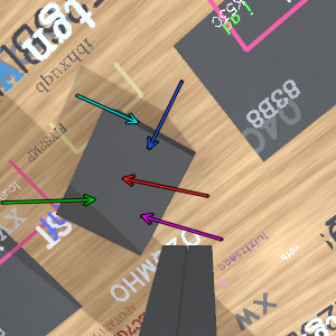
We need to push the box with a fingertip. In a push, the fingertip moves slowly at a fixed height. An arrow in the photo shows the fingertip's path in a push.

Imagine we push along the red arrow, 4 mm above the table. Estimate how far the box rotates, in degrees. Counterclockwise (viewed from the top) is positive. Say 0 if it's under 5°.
0
